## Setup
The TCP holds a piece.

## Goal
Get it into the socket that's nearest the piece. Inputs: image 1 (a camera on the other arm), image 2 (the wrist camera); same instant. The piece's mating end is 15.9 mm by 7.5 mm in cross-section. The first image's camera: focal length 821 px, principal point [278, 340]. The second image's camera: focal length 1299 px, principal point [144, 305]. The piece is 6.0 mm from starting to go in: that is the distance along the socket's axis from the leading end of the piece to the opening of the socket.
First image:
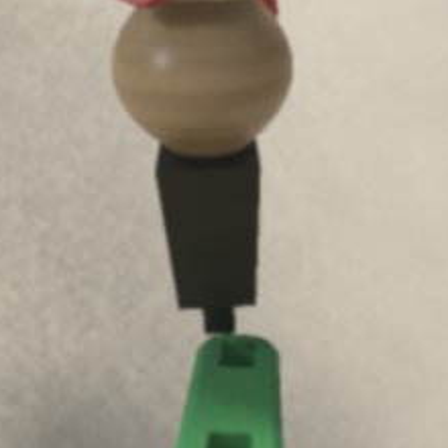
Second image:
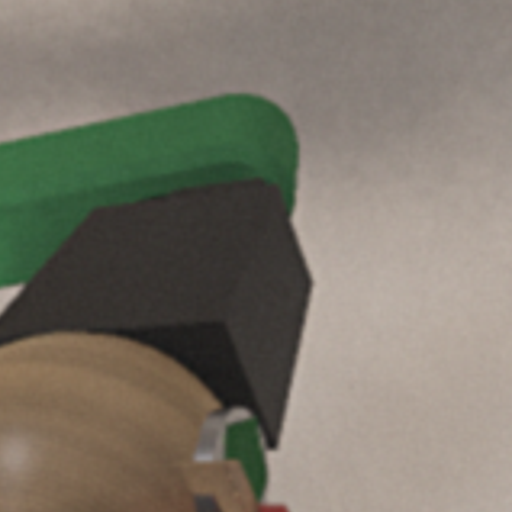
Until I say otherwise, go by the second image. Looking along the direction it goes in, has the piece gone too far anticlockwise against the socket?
Yes
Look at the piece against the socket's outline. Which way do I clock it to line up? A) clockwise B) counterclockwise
A
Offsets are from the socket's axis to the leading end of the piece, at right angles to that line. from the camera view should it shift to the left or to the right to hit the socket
to the left
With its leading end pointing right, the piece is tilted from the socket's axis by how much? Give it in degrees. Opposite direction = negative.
12
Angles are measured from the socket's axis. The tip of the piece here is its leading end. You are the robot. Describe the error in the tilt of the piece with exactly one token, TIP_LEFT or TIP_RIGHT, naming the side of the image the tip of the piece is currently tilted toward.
TIP_RIGHT
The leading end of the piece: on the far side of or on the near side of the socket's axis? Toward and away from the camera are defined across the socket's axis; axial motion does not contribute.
near side
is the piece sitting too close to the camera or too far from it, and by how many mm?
too close to the camera, 7.2 mm
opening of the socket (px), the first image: [237, 354]
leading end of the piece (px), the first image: [219, 318]
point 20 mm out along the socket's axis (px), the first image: [240, 269]
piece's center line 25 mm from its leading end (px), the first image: [213, 218]
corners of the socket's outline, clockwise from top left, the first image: [221, 341], [255, 342], [254, 368], [217, 366]
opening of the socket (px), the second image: [189, 211]
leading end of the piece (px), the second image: [224, 203]
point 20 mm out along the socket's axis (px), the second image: [174, 296]
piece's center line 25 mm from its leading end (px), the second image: [169, 308]
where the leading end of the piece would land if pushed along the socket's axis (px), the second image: [228, 179]
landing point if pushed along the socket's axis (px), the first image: [219, 342]
